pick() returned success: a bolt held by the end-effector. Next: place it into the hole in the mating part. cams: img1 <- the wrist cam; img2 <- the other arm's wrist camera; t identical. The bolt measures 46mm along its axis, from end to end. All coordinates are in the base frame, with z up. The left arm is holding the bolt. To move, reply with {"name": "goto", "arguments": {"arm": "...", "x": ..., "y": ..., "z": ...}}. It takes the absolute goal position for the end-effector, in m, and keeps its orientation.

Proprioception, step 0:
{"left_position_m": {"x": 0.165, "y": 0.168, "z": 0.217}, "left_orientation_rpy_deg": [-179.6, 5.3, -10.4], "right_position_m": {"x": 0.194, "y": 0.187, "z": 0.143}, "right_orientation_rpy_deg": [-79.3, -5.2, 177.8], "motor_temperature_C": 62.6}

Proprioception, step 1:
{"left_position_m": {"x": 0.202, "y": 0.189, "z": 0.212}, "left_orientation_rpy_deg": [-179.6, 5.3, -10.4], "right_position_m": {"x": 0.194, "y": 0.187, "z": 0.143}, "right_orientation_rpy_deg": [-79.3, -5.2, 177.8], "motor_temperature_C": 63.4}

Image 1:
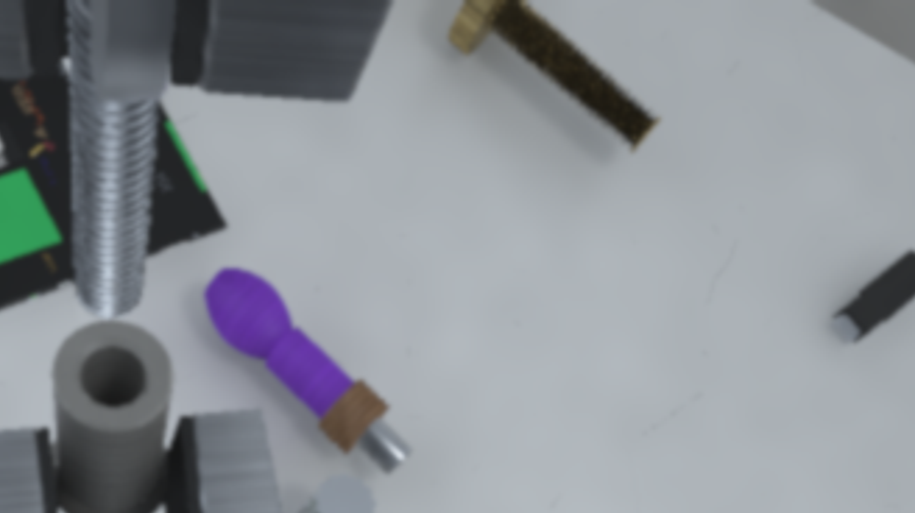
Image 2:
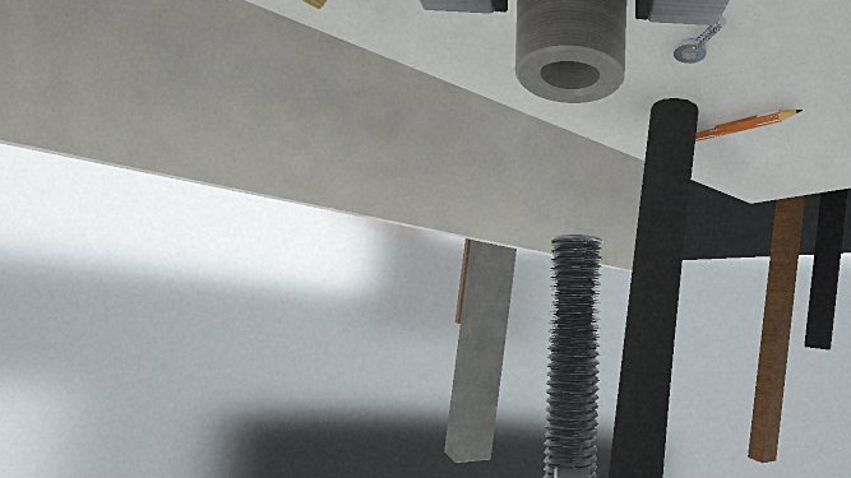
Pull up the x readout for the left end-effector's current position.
0.202
